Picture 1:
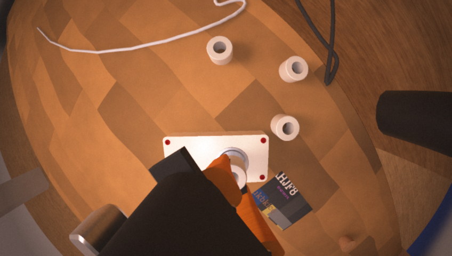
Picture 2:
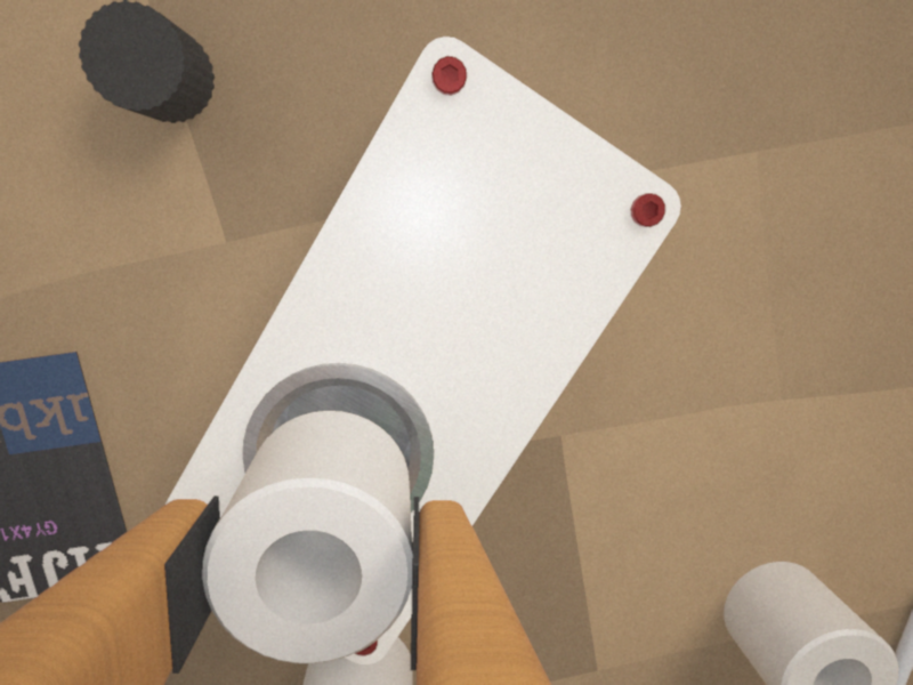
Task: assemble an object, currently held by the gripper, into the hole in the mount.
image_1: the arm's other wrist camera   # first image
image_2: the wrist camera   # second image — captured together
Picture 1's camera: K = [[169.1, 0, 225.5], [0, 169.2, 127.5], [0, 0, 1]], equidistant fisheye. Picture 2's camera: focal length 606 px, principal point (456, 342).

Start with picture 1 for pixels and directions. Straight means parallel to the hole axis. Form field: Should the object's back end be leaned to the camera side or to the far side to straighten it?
The back end should be leaned 2° to the far side.
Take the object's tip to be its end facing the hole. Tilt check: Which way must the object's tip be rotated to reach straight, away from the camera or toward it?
The tip must be rotated 2° toward the camera.
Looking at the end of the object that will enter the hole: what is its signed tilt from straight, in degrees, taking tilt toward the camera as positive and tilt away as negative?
-2°
